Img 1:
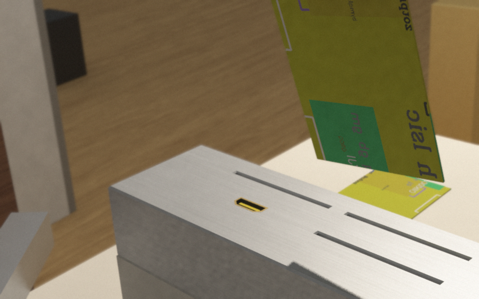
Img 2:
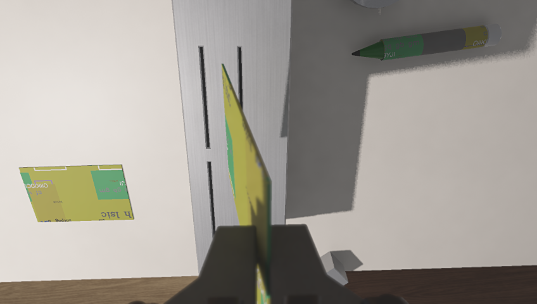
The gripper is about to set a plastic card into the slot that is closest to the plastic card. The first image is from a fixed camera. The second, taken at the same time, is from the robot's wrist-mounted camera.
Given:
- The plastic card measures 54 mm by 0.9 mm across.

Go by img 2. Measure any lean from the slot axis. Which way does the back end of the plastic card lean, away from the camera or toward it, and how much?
Away from the camera, 2 degrees.

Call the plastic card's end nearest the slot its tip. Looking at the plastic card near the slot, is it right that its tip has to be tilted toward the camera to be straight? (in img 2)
No

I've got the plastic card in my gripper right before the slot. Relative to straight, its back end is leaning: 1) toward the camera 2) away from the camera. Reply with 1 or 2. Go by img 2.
2

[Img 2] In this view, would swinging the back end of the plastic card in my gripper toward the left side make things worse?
No

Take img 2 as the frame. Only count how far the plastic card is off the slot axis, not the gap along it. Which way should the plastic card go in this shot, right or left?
It should go right.

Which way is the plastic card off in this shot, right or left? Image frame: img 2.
It's off to the left.

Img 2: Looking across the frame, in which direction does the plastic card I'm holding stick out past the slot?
To the left.

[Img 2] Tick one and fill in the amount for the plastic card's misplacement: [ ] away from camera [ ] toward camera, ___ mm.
Away from camera, 3.8 mm

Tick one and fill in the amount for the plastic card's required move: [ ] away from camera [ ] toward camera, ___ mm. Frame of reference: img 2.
Toward camera, 3.8 mm

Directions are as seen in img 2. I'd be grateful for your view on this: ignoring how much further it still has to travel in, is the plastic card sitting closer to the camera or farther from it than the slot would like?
farther
